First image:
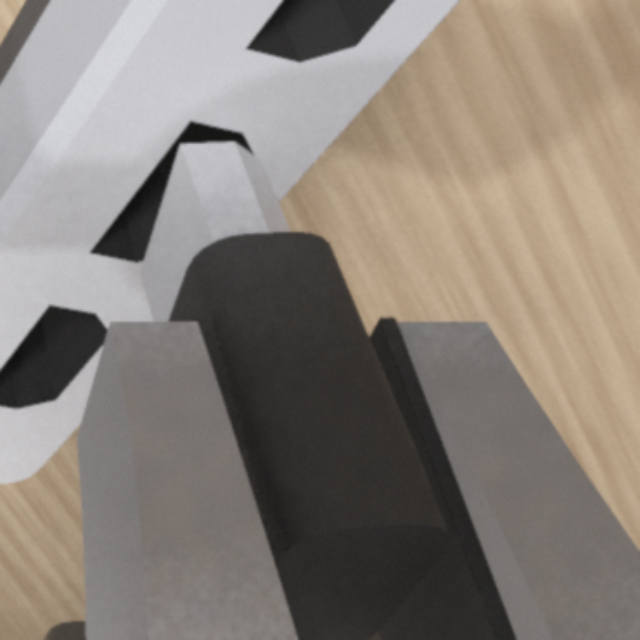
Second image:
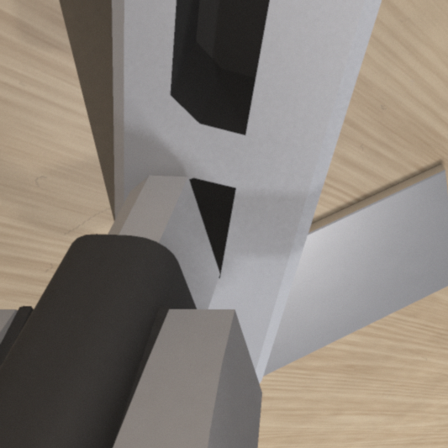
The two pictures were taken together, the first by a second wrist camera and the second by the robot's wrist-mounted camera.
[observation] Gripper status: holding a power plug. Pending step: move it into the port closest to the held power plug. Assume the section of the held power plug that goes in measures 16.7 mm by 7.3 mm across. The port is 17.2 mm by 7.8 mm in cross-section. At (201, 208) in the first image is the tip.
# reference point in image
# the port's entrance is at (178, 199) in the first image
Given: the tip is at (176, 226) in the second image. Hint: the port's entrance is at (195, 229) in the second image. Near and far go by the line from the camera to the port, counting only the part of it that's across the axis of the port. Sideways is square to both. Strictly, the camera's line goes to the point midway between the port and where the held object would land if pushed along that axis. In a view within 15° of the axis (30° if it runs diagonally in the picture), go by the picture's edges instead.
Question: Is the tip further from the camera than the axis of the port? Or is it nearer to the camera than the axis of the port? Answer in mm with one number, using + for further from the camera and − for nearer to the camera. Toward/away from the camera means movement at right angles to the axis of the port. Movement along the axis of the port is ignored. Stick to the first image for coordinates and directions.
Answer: 1.5
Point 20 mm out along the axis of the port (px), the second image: (145, 375)
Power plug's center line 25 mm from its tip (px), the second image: (92, 420)

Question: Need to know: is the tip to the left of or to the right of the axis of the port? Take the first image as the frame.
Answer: Right

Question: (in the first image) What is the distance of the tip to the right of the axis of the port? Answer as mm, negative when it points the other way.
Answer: 1.6
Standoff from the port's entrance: 0.3 mm
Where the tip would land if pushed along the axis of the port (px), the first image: (200, 205)

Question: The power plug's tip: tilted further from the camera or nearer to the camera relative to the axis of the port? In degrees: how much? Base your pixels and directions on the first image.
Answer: Nearer, 1.2 degrees

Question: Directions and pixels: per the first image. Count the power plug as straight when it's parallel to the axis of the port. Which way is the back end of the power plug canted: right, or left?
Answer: It's canted right.
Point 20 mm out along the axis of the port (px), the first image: (235, 405)

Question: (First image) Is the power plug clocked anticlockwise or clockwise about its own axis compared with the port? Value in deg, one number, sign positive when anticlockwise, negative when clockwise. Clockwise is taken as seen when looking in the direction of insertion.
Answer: 18.0

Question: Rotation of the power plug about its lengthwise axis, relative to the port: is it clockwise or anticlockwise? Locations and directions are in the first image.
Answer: Anticlockwise
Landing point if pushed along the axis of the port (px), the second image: (176, 224)
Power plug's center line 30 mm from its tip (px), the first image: (315, 542)

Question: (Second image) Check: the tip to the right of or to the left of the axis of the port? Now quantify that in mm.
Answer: Left, 2.2 mm

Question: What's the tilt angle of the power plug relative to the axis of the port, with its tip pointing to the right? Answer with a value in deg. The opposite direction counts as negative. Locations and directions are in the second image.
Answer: 2.2

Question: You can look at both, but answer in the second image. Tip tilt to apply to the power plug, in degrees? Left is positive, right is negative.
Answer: +2.2°
